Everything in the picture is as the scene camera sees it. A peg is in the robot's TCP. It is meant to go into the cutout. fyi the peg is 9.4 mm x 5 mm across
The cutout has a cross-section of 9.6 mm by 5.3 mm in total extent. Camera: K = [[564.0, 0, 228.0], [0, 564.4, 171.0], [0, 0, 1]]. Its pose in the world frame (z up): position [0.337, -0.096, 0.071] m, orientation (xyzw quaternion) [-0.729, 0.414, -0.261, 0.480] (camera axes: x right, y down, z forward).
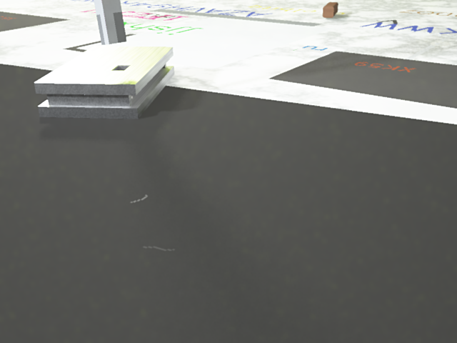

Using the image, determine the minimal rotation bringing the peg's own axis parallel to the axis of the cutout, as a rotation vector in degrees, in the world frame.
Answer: [9, -4, 0]

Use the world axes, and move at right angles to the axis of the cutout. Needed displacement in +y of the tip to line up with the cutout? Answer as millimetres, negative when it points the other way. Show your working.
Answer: Move right ≈ 1.7 mm, along [0.68, -0.73, 0.00]
Move away from the camera ≈ 5.2 mm, along [0.73, 0.68, 0.00]
y: 1.7 × -0.73 + 5.2 × 0.68 = 2.3 mm
Final answer: 2.3

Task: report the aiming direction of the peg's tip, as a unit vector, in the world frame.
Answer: [-0.06, -0.15, -0.99]

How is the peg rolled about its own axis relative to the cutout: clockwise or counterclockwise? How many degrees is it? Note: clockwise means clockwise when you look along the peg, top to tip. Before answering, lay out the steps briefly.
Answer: Across its tip, its midline runs from (105, 44) to (123, 42)
Matched to the cutout, that would run from (110, 44) to (117, 42)
So it's rolled about 33° clockwise
Final answer: 33 degrees clockwise

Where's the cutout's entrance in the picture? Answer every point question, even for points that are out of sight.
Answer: (120, 67)

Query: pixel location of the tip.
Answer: (114, 43)

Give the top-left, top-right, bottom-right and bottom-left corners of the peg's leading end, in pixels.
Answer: (101, 45), (119, 42), (127, 41), (109, 44)

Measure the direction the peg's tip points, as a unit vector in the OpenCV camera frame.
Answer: [0.12, 0.95, 0.28]

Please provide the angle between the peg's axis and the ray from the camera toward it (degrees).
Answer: 88

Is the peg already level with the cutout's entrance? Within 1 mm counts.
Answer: No

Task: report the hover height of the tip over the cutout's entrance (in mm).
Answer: 11.5

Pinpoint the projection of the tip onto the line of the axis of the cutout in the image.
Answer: (118, 40)

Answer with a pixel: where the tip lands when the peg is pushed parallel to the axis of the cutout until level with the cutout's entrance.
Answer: (117, 71)
